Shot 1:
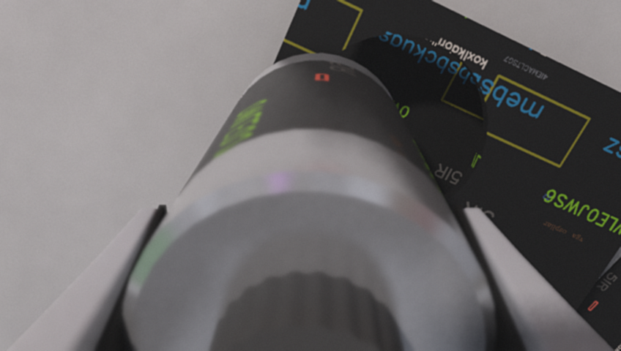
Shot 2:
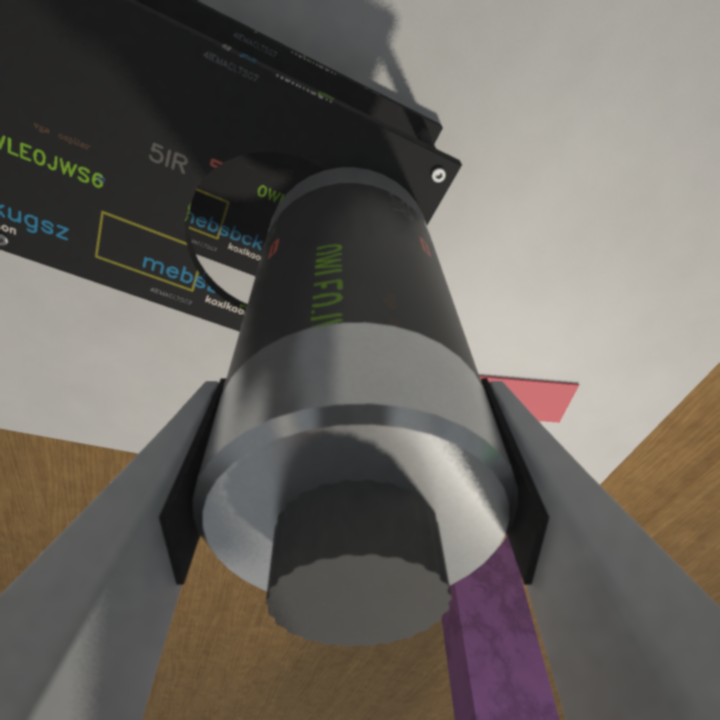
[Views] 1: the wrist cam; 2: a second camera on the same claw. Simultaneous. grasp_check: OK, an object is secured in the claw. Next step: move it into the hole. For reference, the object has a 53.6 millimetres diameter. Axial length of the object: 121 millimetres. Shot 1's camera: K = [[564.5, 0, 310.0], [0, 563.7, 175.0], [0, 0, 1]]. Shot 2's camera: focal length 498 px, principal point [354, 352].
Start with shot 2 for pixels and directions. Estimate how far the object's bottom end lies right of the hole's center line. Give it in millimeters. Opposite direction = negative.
24.0
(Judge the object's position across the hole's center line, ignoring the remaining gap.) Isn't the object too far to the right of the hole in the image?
Yes
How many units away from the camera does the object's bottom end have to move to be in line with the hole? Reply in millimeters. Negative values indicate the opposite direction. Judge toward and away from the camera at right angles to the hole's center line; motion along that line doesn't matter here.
5.2
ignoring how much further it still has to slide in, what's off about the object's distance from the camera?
it's too close
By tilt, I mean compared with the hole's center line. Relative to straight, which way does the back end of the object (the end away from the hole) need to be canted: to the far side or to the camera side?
Far side
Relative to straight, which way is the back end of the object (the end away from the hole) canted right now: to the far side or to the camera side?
Camera side
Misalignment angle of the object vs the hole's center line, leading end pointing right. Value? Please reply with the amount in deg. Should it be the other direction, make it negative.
-1
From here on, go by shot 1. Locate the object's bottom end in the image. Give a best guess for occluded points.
[316, 136]
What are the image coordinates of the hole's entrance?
[392, 132]
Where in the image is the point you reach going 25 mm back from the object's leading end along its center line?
[315, 161]
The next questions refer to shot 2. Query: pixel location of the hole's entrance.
[276, 244]
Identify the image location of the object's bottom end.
[348, 246]
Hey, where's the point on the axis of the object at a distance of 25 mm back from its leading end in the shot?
[349, 282]
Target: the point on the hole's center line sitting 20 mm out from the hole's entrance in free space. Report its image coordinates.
[269, 274]
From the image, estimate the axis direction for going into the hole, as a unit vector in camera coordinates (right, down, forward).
[0.00, -0.62, 0.78]
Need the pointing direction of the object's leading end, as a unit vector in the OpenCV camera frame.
[-0.02, -0.60, 0.80]
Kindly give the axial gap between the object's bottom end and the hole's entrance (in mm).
2.6
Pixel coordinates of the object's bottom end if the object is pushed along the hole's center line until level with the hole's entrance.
[348, 242]
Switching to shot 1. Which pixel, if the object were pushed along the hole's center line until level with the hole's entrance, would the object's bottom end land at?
[316, 134]
